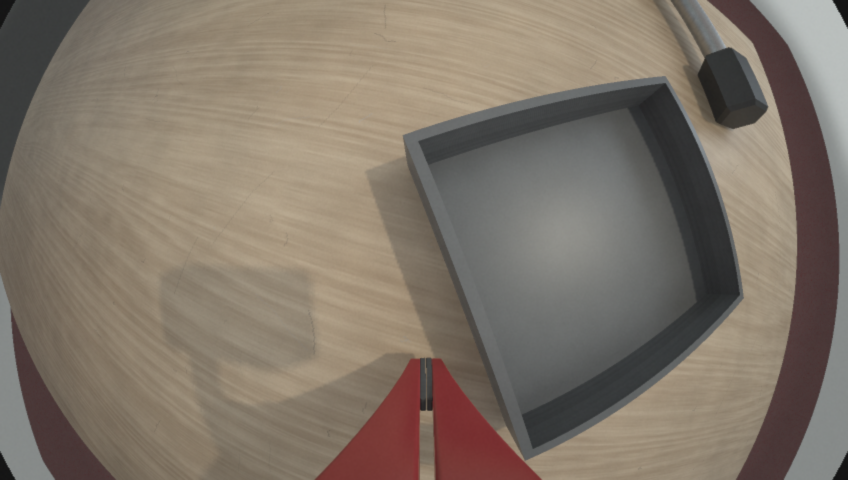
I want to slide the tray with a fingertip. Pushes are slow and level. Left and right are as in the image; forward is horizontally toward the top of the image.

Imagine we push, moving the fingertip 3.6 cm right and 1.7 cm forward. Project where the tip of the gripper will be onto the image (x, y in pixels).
(525, 315)

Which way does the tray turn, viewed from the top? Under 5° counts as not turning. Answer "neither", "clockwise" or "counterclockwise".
neither
